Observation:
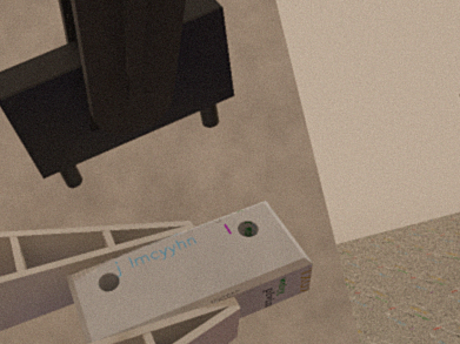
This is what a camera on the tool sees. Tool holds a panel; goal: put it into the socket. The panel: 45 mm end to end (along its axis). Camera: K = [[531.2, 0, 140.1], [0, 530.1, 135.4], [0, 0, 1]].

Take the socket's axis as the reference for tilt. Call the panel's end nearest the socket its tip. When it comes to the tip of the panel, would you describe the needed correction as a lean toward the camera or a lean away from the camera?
Toward
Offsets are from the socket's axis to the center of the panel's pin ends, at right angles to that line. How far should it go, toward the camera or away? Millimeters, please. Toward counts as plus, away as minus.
+23.6 mm
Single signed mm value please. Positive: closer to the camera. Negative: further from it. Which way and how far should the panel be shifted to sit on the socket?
23.6
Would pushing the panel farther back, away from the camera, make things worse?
Yes
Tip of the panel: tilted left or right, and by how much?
Right by 6°
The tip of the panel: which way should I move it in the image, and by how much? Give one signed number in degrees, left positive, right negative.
6°
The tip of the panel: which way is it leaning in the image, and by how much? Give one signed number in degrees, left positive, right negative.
-6°
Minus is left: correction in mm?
6.3 mm
